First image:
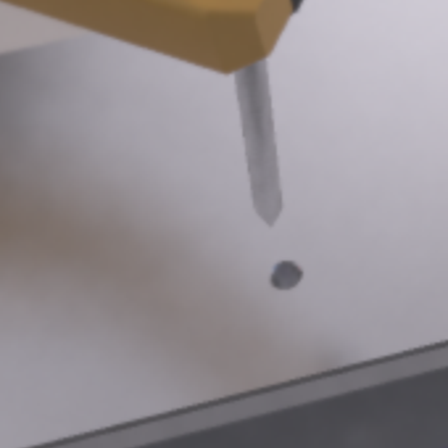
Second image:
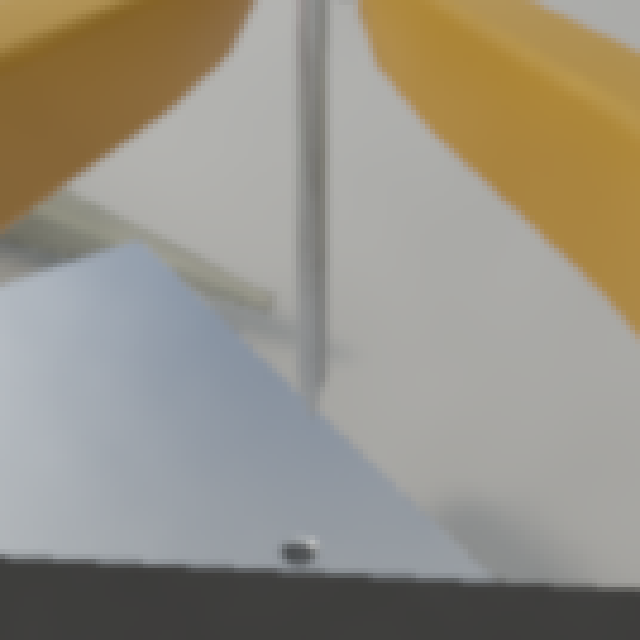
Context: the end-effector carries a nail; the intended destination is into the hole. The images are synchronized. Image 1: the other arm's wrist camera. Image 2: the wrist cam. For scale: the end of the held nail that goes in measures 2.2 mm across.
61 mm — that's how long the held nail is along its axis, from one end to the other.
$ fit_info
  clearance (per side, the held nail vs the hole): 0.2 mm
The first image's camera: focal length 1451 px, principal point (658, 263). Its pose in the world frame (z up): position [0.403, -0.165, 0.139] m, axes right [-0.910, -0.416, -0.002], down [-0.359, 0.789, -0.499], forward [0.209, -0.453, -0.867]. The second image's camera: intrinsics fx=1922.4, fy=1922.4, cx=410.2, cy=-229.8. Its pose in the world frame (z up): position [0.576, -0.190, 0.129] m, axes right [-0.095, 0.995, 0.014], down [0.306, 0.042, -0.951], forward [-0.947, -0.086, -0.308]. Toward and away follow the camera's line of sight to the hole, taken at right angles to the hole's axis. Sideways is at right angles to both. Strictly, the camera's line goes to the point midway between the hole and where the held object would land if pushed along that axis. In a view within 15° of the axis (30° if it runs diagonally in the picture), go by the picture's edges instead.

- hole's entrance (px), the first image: (285, 275)
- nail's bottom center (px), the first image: (270, 225)
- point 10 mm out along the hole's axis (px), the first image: (257, 214)
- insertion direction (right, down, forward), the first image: [0.00, 0.50, 0.87]
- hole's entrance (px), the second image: (299, 551)
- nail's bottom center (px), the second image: (312, 417)
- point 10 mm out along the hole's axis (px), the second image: (299, 438)
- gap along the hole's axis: 1.1 cm
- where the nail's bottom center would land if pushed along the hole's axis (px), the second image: (312, 535)
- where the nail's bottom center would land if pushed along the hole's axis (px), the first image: (299, 288)
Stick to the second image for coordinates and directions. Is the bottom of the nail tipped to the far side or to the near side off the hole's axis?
near side
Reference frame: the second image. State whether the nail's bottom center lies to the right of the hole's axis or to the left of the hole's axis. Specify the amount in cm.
right, 0.1 cm
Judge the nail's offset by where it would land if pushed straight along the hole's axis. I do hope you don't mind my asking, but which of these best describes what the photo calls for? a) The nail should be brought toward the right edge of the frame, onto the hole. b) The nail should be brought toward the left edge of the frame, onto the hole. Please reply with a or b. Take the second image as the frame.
b
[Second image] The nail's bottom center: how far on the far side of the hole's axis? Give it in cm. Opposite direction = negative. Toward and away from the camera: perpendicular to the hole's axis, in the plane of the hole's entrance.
0.2
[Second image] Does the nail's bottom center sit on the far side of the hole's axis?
yes
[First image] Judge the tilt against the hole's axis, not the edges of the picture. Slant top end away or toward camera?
away
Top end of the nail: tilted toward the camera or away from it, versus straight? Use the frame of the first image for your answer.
Toward
